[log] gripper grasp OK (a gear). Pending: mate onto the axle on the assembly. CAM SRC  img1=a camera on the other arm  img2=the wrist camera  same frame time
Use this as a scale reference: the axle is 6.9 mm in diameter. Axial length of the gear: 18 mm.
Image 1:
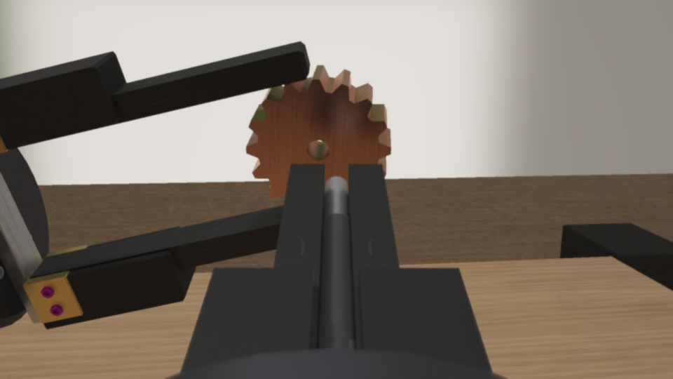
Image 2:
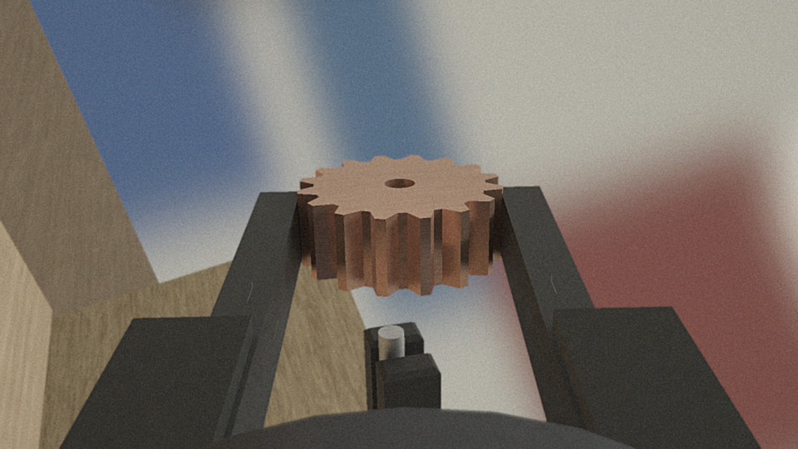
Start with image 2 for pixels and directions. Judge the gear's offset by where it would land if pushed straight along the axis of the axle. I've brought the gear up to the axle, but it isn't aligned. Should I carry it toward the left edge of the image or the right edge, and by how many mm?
The left edge, 3 mm
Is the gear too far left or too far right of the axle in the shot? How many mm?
Right, 3 mm
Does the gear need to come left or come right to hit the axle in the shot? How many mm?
Left, 3 mm
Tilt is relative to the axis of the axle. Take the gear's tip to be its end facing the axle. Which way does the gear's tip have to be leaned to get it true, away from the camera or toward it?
Away
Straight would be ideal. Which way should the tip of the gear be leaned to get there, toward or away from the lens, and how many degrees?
Away from the lens, 3°
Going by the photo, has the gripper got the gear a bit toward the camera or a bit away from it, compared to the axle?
A bit toward the camera, 6 mm.
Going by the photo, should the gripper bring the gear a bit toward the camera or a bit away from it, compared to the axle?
A bit away from the camera, 6 mm.
